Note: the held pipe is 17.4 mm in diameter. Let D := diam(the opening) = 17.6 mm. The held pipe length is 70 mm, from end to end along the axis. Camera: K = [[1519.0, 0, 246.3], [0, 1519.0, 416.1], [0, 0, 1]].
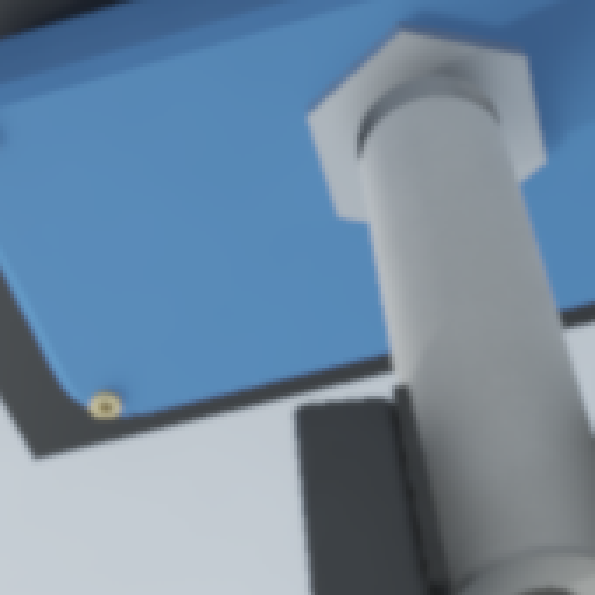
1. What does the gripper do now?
It's lined up and straight, so push it straight in.
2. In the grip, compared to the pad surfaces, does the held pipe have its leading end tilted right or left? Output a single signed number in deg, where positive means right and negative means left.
0
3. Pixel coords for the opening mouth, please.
[428, 139]
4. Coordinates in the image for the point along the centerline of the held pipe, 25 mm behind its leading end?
[464, 291]
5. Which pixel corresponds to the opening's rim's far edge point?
[442, 197]
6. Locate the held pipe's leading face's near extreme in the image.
[419, 99]
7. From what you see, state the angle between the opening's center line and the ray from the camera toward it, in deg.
34
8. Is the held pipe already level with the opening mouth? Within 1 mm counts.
No
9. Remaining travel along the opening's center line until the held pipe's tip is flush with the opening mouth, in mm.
5 mm
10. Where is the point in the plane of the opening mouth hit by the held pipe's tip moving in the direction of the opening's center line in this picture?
[428, 138]
